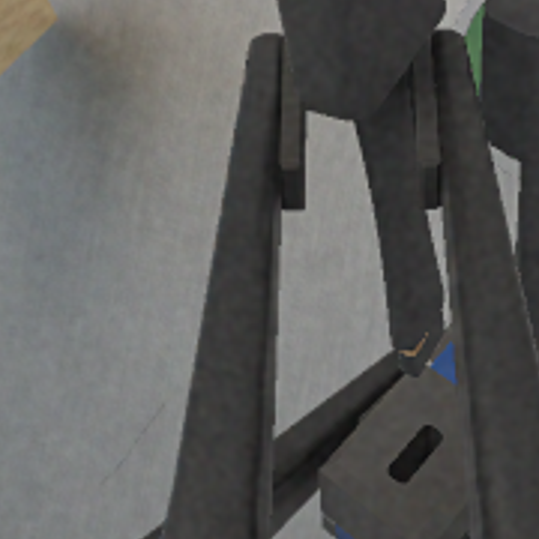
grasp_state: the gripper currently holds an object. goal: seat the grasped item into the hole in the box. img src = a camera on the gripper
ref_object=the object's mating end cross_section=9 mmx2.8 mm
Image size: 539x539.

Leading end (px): (423, 350)
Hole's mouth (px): (415, 453)
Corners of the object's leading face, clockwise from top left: (428, 323), (446, 329), (418, 379), (400, 372)
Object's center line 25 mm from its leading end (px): (401, 215)
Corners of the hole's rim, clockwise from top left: (426, 421), (446, 435), (404, 486), (384, 471)
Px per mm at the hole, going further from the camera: 6.9
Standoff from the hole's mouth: 14.2 mm
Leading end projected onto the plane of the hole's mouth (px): (422, 413)
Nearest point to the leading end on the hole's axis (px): (416, 390)
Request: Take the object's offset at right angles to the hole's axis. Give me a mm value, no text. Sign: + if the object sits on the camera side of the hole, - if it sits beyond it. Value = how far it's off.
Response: -6.0
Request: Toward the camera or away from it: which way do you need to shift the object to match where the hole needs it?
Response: Toward
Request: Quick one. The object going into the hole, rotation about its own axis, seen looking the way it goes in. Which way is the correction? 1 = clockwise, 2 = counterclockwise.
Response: 1
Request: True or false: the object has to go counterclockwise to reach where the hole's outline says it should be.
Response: False.
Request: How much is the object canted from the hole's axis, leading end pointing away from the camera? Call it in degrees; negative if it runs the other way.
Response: -3
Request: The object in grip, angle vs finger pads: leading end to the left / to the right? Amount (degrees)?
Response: 7 degrees right
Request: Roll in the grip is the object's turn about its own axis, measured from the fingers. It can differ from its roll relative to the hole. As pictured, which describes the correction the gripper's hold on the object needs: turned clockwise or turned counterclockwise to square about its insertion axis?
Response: It needs to be turned counterclockwise.
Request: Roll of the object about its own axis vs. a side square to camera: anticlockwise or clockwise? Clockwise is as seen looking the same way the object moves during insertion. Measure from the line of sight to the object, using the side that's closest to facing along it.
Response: Clockwise
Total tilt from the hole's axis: 7 degrees
